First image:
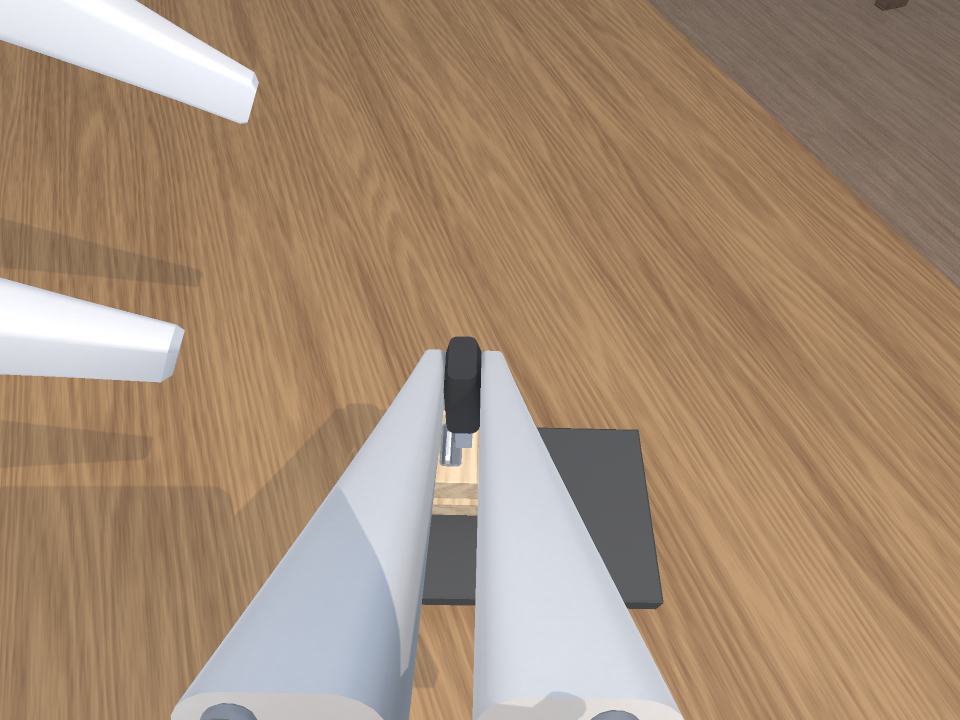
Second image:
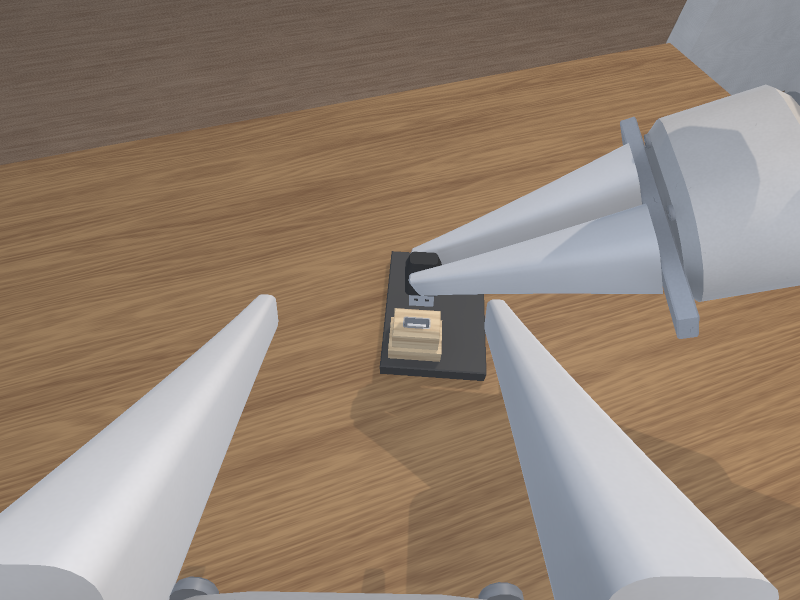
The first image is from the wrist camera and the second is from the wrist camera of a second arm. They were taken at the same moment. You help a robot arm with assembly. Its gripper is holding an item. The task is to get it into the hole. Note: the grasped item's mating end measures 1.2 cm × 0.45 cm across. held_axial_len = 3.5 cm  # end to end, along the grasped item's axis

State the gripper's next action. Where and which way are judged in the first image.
Shift the item 0.40 cm to the left and 0.17 cm further from the camera. Then guide it straight in.
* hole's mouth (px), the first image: (451, 444)
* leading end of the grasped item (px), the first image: (464, 429)
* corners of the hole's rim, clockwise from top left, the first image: (443, 425), (461, 425), (459, 464), (441, 464)
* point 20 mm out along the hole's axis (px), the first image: (449, 412)
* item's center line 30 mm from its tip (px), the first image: (462, 369)
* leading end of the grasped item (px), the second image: (421, 302)
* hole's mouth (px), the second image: (416, 322)
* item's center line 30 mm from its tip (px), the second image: (423, 265)
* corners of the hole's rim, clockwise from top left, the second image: (404, 317), (429, 319), (429, 328), (404, 326)
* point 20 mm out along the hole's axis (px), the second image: (418, 301)
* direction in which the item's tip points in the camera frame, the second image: [0.00, 0.54, 0.84]
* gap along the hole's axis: 1.31 cm
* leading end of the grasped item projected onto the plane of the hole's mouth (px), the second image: (419, 316)
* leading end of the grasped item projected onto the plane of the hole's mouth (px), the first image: (465, 448)
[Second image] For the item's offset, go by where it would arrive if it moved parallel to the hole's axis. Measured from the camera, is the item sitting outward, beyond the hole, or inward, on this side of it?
Outward
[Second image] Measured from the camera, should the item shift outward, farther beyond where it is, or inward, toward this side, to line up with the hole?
Inward
